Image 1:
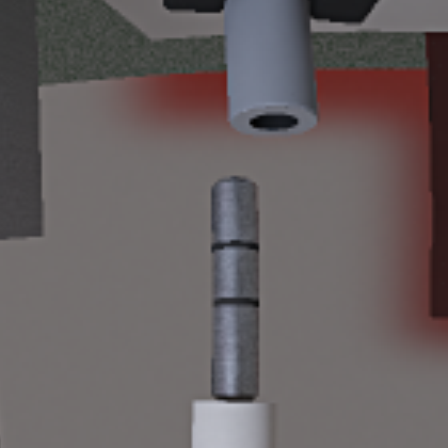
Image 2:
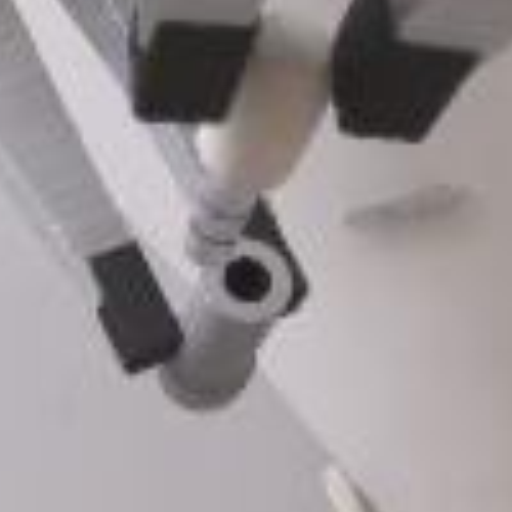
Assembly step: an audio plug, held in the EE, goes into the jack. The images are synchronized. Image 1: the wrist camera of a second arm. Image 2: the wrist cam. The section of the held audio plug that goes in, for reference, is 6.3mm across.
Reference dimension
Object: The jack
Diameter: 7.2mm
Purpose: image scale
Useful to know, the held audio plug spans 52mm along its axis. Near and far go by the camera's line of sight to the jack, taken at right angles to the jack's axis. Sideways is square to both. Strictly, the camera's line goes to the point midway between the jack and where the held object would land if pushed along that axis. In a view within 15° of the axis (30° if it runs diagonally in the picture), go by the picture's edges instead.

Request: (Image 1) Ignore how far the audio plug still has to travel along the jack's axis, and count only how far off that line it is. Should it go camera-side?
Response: No.
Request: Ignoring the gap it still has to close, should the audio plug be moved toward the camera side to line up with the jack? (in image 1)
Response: No
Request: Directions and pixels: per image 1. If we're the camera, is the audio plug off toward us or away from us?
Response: toward us
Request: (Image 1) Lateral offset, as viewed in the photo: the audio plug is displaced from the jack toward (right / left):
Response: Left
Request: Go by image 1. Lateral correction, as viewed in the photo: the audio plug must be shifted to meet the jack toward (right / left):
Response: Right
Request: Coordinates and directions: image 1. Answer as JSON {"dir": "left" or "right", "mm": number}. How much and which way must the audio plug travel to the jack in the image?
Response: {"dir": "right", "mm": 6.0}
